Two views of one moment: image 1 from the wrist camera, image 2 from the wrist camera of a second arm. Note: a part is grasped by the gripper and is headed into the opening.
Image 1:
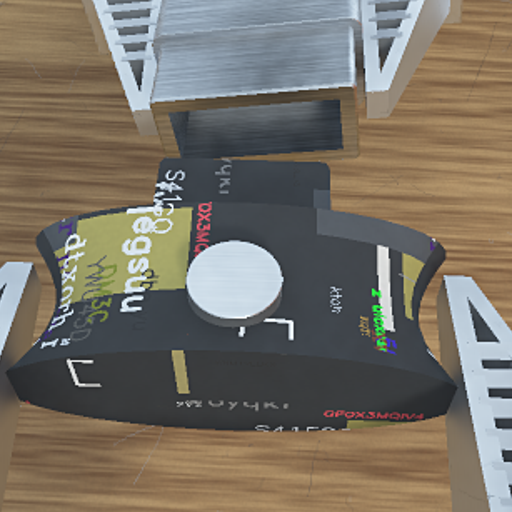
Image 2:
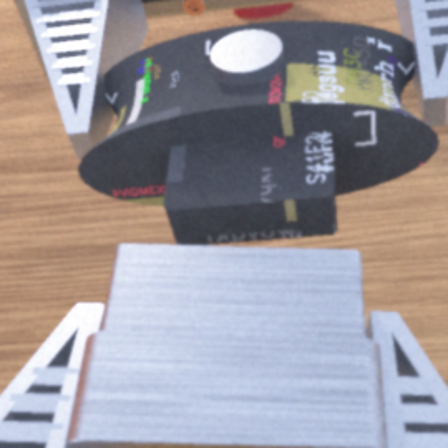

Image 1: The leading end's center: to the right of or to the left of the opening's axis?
left
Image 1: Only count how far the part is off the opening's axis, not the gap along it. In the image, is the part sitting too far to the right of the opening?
No
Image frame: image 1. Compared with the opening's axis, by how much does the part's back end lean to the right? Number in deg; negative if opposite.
1
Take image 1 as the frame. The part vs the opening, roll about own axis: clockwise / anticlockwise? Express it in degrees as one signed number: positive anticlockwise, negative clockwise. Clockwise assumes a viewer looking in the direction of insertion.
-8
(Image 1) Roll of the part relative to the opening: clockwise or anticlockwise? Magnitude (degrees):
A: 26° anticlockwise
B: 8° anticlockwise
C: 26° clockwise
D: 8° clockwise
D
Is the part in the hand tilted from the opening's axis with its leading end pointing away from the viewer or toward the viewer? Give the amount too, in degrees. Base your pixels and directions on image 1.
2° toward
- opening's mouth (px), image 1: (257, 131)
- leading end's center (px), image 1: (245, 178)
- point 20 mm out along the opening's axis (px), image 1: (251, 223)
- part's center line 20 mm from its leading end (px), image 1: (238, 285)
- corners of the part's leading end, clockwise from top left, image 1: (165, 157), (325, 162), (321, 197), (169, 193)
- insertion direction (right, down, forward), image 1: [0.04, -0.78, 0.63]
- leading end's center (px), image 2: (251, 223)
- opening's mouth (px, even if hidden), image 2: (239, 282)
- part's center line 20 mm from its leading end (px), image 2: (255, 136)
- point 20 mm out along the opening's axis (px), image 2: (245, 181)
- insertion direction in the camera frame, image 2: [-0.02, 0.79, -0.61]
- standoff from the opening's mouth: 10.9 mm
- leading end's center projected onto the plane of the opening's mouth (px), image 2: (248, 280)
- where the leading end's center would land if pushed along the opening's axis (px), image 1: (249, 130)
